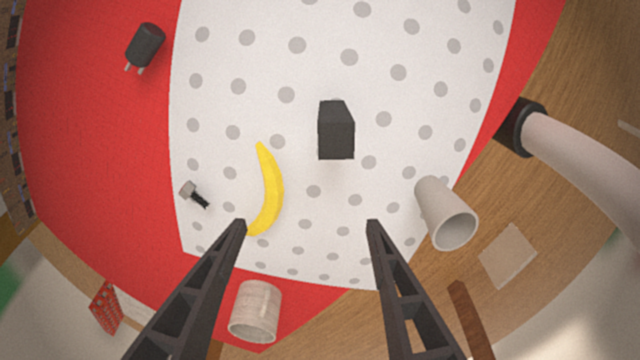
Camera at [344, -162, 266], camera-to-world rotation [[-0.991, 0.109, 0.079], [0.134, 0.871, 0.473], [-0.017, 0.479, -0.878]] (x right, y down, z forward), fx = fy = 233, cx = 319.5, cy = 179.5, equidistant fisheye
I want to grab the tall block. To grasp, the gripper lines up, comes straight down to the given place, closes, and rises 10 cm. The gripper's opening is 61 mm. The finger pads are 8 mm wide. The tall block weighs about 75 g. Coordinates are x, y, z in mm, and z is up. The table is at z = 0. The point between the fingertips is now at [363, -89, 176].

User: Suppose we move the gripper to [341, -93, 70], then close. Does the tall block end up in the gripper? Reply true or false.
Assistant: true

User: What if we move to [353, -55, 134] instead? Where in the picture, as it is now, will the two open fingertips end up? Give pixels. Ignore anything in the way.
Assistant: [289, 221] and [372, 221]

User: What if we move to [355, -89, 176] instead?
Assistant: [261, 223] and [381, 223]

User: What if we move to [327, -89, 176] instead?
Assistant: [315, 218] and [432, 215]

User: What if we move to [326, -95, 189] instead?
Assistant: [313, 225] and [443, 221]
